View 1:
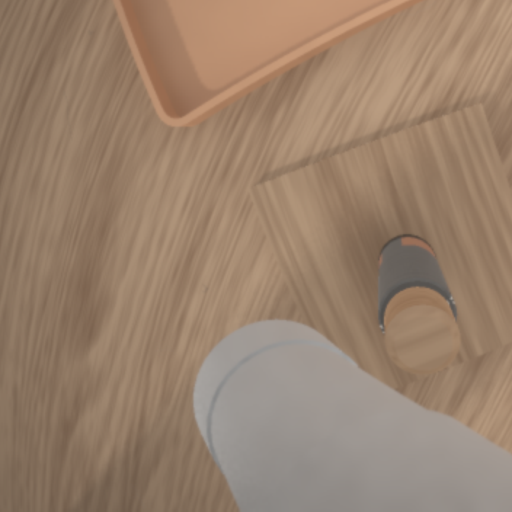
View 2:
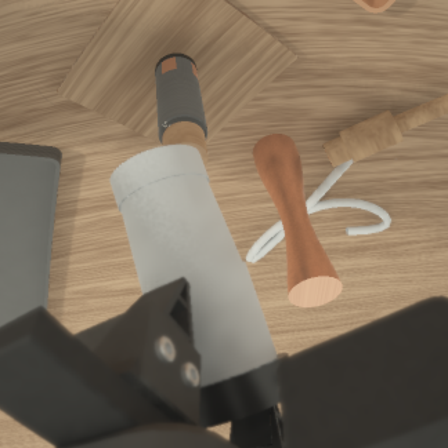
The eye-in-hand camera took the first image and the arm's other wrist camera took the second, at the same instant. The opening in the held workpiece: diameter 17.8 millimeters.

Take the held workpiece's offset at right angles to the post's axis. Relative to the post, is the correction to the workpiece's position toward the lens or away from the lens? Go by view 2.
Away from the lens
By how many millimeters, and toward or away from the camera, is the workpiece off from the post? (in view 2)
24.9 mm toward the camera.
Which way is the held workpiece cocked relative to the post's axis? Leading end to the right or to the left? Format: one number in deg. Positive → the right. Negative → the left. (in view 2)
-13
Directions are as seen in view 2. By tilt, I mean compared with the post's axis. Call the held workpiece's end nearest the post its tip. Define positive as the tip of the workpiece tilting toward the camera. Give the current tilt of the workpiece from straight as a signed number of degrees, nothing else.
27
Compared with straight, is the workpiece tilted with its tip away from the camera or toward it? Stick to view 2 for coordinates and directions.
It's tilted with its tip toward the camera.
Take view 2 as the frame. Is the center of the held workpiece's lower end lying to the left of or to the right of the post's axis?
Left
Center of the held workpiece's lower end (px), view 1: (273, 398)
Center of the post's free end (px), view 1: (423, 344)
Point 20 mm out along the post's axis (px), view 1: (433, 386)
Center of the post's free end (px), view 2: (186, 163)
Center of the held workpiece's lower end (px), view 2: (154, 167)
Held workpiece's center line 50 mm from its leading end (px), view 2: (211, 332)
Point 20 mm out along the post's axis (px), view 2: (190, 200)
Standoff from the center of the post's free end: 29.7 mm
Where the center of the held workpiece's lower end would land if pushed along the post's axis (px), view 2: (152, 110)
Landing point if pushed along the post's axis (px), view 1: (297, 331)
